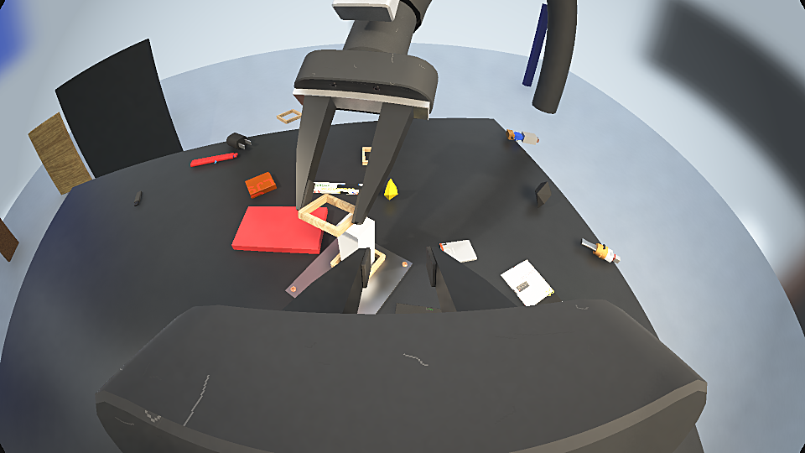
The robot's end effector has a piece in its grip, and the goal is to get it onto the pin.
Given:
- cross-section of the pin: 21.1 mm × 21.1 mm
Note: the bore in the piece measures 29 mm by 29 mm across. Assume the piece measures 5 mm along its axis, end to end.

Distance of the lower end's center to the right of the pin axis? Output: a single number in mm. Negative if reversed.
-17.6

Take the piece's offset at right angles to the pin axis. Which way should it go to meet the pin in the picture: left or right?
Right

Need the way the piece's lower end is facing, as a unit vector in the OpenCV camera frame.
[-0.23, 0.81, 0.54]

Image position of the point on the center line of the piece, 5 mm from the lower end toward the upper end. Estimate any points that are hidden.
(331,211)

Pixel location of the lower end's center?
(331,216)

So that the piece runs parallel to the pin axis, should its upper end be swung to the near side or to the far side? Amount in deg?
11° to the near side

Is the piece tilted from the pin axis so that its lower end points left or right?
Left

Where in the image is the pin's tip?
(355,223)

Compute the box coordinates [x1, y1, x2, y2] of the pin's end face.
[335, 209, 374, 238]

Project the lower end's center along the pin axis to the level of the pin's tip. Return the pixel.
(332,223)

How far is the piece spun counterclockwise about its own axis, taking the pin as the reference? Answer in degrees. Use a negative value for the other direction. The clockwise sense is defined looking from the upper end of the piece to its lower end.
7

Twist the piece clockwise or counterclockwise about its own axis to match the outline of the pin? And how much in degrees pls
7° clockwise

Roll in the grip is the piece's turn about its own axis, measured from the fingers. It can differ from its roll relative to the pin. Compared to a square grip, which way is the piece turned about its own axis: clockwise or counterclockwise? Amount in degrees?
12° clockwise

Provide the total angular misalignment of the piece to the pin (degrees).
16
